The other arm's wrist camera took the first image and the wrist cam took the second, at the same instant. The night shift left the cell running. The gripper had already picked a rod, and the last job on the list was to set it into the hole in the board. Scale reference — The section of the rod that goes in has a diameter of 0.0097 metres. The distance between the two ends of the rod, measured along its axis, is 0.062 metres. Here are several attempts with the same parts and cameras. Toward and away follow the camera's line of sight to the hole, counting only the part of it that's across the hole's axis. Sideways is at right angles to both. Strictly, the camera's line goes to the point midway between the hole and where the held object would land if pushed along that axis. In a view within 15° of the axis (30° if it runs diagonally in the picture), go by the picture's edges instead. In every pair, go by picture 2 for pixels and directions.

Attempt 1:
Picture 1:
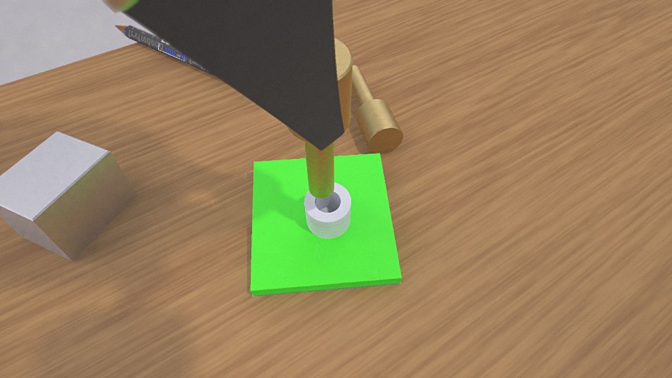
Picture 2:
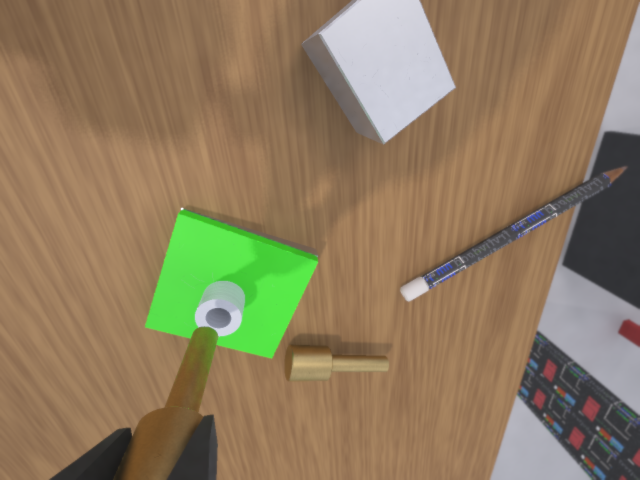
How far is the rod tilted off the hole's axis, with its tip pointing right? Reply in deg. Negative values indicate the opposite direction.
-0.1

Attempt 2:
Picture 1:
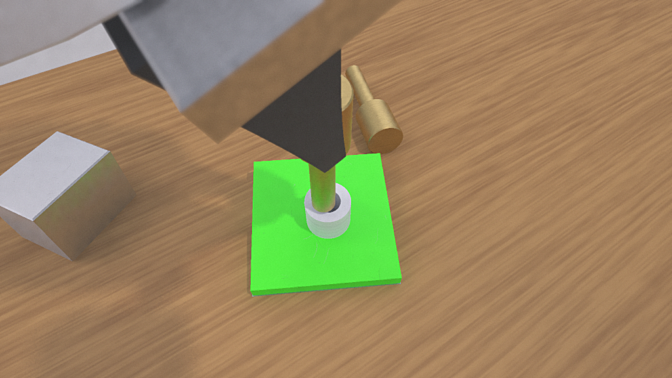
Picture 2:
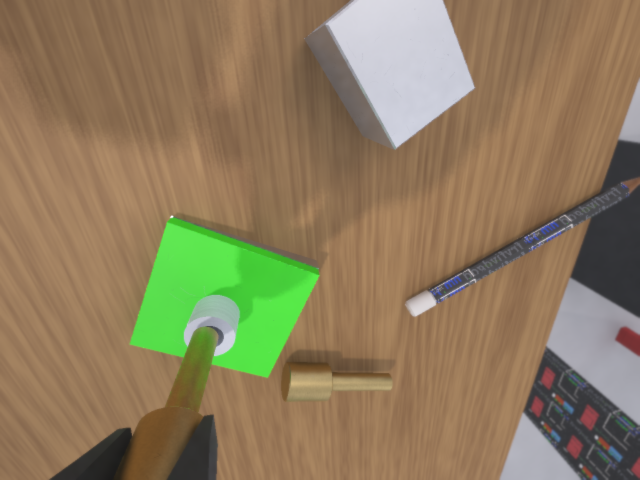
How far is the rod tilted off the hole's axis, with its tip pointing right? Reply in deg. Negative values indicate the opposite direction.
0.0

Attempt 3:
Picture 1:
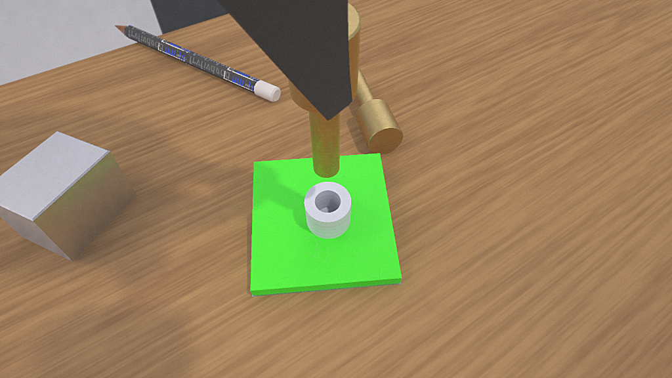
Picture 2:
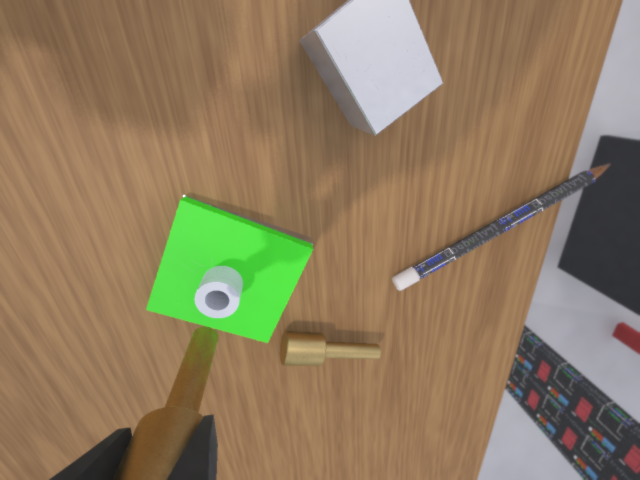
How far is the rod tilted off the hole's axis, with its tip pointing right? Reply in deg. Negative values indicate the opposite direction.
0.0
